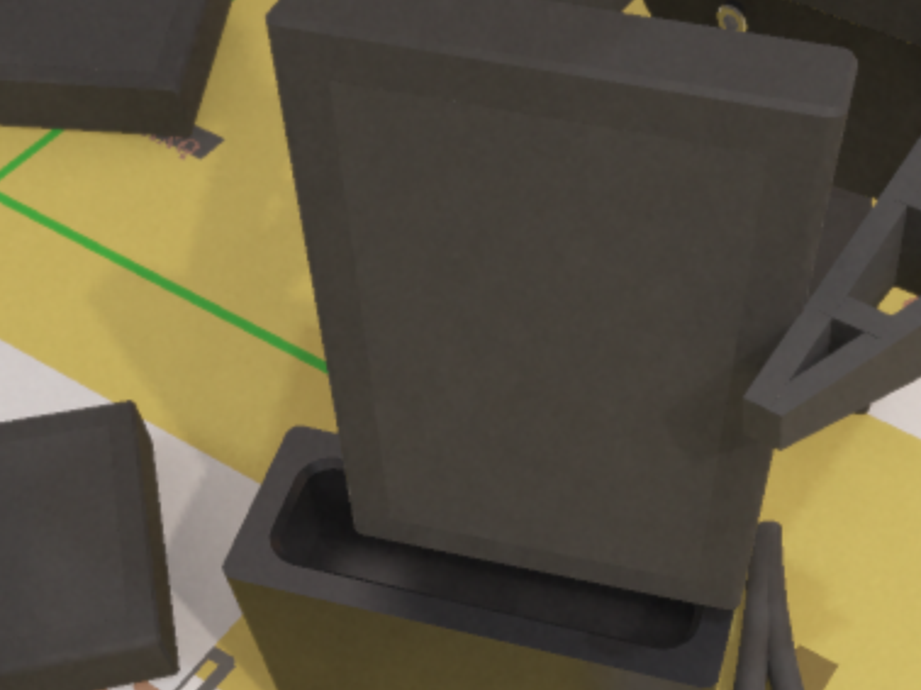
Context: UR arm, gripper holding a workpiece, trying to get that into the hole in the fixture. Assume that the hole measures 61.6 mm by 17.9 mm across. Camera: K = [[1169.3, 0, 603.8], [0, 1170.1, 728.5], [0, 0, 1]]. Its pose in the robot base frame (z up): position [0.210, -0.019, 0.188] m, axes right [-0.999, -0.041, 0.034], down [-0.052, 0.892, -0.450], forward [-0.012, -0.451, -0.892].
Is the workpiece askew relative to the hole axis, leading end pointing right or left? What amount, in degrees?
1.4° left
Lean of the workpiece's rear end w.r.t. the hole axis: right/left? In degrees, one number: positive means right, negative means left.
1.4
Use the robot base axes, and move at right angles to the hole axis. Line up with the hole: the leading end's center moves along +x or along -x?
+x
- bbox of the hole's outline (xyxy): [280, 463, 700, 641]
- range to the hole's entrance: 17.3 cm
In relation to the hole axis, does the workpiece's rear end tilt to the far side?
yes
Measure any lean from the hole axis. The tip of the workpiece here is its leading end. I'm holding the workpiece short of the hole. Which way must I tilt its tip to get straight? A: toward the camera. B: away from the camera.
B
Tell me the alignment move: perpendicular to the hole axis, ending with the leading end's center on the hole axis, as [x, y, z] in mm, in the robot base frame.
[8.9, 0.8, 0.0]
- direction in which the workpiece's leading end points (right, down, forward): [-0.05, 0.57, 0.82]
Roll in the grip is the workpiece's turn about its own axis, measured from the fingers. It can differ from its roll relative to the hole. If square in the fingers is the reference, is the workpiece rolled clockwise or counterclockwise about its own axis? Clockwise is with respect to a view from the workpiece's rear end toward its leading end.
counterclockwise
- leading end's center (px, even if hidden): (553,542)
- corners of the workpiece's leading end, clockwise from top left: (383,478), (747,551), (734,610), (356,532)
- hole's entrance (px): (491,549)
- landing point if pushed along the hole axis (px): (553,548)
